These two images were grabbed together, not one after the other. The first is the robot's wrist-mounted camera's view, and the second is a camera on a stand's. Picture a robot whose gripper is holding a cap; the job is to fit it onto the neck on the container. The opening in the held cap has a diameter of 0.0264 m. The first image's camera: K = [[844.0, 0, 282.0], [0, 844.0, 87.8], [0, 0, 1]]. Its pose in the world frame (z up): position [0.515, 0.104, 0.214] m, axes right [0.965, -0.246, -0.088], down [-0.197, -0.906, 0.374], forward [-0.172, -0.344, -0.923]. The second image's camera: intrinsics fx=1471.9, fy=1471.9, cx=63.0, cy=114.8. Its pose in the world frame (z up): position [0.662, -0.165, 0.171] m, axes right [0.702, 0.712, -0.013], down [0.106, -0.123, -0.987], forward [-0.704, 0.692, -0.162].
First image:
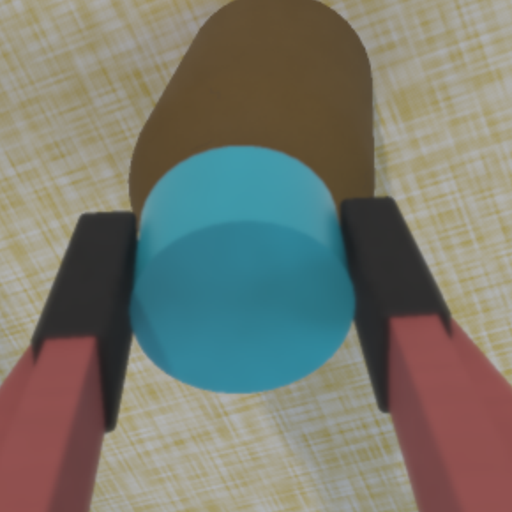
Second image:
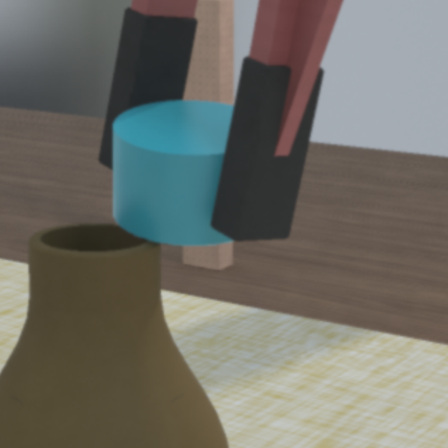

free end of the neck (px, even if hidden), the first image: (218, 318)
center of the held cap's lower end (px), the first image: (239, 229)
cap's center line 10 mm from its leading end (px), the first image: (241, 273)
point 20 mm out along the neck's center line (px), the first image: (195, 409)
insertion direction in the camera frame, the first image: [0.09, -0.37, 0.92]
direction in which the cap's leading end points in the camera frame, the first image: [-0.07, -0.46, 0.89]
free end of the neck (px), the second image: (94, 237)
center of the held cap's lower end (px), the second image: (189, 214)
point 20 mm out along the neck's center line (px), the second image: (93, 132)
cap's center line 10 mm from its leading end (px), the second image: (190, 165)
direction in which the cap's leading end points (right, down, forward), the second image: [0.01, 0.94, 0.34]
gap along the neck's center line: 2.9 mm
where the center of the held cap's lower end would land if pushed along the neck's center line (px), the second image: (189, 229)
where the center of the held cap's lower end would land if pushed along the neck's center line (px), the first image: (242, 219)
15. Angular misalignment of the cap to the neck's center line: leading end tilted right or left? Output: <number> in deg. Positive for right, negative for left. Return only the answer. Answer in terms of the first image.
-10
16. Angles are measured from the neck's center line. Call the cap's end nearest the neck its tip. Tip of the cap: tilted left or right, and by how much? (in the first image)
Left by 10°
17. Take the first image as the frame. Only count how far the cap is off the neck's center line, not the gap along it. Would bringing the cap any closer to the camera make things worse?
Yes
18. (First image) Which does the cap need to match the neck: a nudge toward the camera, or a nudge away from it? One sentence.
It needs a nudge away from the camera.
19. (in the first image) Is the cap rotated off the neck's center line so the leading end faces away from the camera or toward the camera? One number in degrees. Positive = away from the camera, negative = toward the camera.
-3
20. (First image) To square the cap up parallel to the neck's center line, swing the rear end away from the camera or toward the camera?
toward
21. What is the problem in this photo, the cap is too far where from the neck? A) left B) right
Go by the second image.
B
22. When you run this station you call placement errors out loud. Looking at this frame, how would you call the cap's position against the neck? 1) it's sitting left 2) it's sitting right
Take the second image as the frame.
2
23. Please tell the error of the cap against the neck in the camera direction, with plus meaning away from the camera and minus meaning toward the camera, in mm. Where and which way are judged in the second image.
+6.7 mm
